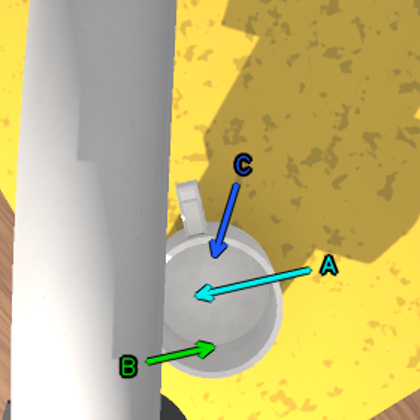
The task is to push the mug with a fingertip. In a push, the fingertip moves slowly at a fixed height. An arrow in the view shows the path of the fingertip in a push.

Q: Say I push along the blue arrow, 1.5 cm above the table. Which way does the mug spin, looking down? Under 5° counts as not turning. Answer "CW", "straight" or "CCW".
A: straight
